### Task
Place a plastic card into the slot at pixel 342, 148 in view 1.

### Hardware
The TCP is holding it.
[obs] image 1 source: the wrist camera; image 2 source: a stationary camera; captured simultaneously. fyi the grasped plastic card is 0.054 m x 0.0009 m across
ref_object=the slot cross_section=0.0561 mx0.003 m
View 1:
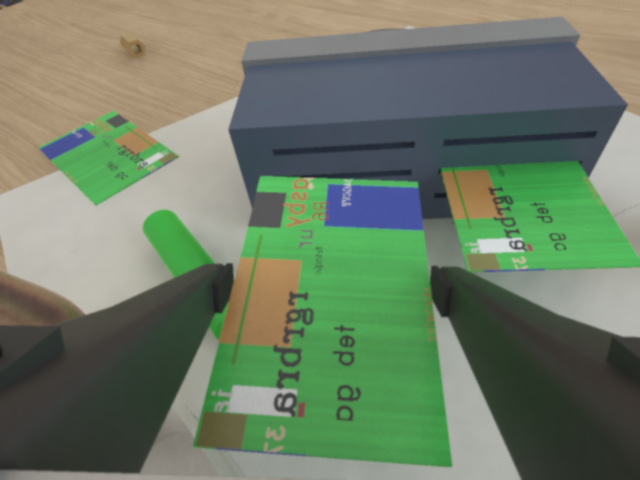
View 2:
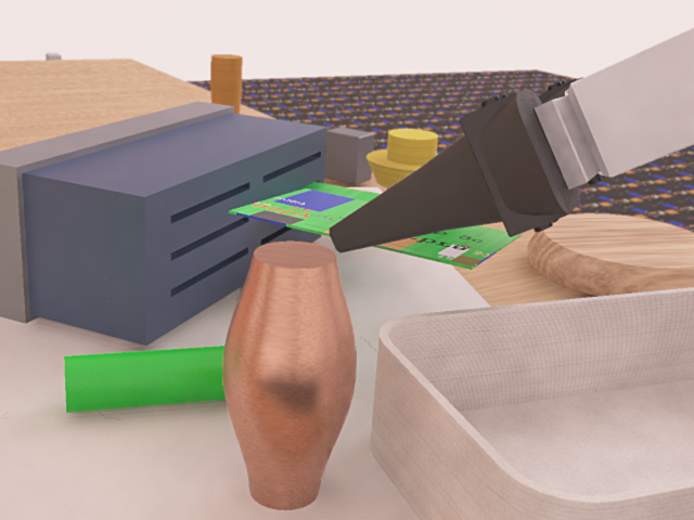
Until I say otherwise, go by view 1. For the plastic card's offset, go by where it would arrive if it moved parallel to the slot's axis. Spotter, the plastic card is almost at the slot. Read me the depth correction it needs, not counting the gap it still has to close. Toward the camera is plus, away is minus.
-5.2 mm
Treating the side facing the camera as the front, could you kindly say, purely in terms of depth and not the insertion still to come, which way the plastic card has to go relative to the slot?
Toward the back
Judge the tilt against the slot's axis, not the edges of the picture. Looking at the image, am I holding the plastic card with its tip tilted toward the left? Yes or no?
No
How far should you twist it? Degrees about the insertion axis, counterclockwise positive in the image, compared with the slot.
+4
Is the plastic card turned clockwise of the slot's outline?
Yes.
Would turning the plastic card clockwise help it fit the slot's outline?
No.
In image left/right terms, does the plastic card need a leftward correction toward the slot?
No
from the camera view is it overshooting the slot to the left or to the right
to the left
